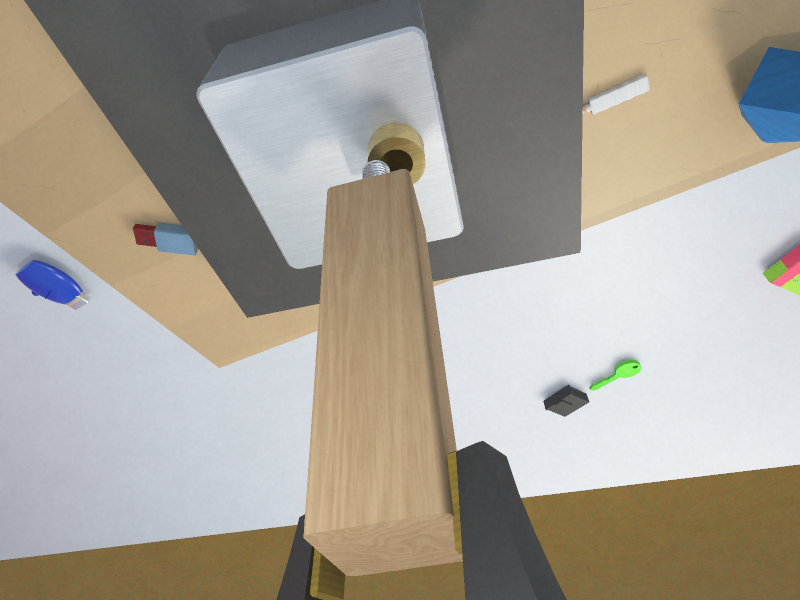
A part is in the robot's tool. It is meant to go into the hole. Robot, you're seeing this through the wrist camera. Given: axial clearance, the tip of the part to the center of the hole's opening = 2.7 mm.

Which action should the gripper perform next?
Swing the part's tail end 2.0 degrees left, pivoting on its tip. Move the part 7.1 mm right and 1.3 mm towards the camera. Then push it straight in.

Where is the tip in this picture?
(376, 172)

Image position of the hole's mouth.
(396, 164)

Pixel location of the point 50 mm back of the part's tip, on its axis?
(380, 268)

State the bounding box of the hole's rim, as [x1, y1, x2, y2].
[380, 149, 412, 178]

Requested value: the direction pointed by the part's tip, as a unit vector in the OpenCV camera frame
[-0.06, -0.72, 0.70]

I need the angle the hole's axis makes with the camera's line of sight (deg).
30.4 degrees

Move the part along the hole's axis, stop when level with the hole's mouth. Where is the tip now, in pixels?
(376, 167)
